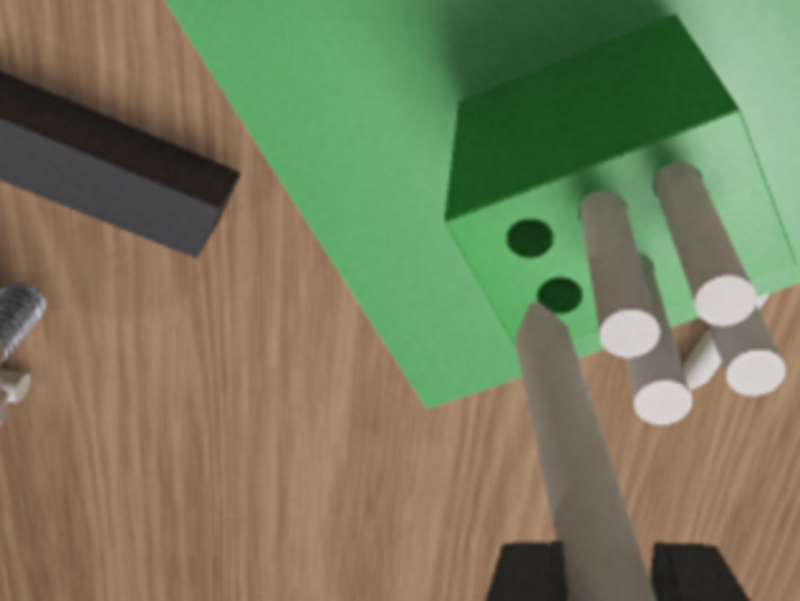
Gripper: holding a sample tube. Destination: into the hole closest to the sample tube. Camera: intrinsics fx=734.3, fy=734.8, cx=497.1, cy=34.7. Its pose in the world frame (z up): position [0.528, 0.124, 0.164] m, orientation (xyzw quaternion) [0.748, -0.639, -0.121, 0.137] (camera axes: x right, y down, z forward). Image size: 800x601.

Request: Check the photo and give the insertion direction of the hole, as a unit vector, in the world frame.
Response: [0.00, 0.00, -1.00]

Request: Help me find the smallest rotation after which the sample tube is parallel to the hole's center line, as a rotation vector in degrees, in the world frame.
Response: [-6, -6, 0]

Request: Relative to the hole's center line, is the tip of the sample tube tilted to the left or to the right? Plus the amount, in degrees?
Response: Left, 7 deg

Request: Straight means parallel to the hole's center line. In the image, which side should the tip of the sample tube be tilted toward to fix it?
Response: Right
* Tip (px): (534, 307)
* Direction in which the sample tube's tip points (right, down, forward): [-0.12, -0.28, 0.95]
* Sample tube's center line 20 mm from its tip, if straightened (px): (539, 401)
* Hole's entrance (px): (530, 238)

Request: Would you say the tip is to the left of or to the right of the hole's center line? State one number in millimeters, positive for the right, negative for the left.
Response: 0

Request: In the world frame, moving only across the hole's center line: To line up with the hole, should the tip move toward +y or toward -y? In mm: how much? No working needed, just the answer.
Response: 0 mm

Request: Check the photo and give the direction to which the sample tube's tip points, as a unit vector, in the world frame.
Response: [-0.10, 0.11, -0.99]
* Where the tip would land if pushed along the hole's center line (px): (530, 237)
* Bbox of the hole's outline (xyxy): [505, 217, 554, 258]

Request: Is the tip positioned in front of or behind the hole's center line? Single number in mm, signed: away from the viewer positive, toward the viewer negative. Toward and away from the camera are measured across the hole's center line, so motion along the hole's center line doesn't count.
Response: 0
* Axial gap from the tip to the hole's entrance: 20 mm

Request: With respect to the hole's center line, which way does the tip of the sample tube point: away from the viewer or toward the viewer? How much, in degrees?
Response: Away, 4 deg
